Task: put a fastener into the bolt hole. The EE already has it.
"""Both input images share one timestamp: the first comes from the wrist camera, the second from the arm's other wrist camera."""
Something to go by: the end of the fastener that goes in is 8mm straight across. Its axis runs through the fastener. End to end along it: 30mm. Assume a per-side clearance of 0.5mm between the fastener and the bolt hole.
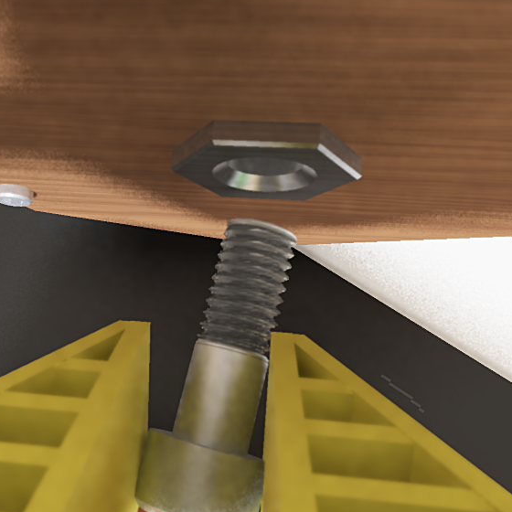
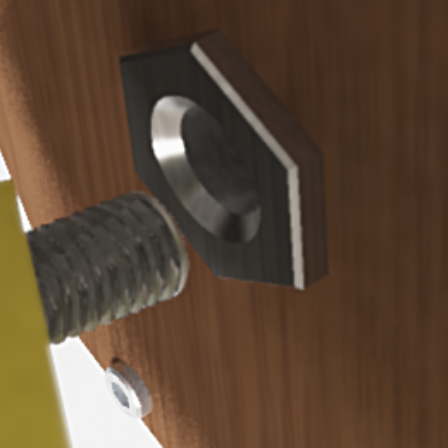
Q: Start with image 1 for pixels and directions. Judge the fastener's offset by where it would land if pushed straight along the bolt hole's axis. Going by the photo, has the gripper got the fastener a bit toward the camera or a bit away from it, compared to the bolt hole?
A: A bit toward the camera, 3.7 mm.
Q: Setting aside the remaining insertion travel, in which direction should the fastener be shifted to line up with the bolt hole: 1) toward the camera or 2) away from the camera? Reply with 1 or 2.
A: 2
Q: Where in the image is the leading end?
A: (261, 229)
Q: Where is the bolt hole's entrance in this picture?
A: (264, 175)
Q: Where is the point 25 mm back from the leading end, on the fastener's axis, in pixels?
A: (203, 465)
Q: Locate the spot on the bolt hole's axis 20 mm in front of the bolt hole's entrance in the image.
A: (255, 349)
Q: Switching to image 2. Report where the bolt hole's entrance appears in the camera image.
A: (203, 170)
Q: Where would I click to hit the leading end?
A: (154, 242)
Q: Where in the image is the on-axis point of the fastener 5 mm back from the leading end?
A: (95, 266)
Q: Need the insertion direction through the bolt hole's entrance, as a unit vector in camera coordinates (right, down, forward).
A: [0.85, -0.43, 0.30]
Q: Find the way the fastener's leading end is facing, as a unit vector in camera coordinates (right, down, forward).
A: [0.87, -0.28, 0.40]
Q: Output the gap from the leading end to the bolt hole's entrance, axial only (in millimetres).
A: 7.5 mm
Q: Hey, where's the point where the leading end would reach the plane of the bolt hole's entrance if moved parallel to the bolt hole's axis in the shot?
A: (238, 194)
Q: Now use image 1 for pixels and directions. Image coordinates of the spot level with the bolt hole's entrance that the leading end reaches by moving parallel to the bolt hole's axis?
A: (265, 164)
